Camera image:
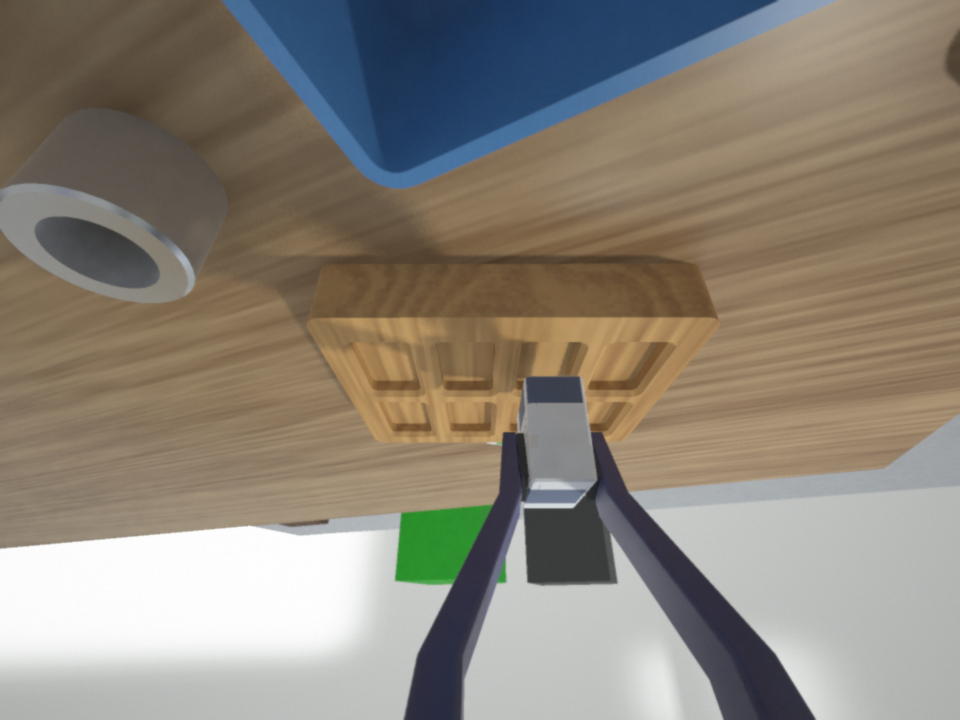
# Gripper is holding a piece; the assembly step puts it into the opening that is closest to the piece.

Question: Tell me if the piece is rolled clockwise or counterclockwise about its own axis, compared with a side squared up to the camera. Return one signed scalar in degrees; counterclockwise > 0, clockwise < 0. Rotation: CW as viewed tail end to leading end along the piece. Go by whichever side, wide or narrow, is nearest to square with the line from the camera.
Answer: -10
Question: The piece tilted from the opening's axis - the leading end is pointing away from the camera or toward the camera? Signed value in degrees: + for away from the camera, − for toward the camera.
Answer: 0
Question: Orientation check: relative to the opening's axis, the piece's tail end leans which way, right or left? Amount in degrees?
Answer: 0°
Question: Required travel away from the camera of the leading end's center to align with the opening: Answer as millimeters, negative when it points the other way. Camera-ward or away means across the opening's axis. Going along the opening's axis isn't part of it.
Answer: 0
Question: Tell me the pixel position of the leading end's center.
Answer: (546, 398)
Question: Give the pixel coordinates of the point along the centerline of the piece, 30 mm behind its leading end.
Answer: (554, 486)
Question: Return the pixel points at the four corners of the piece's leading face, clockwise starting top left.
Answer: (526, 375), (580, 375), (562, 417), (518, 417)
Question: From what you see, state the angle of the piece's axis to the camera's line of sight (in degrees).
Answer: 65°
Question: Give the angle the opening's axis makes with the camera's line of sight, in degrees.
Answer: 61°
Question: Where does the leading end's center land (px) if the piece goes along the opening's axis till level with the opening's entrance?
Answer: (544, 372)
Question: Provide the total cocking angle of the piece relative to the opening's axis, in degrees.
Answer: 0°
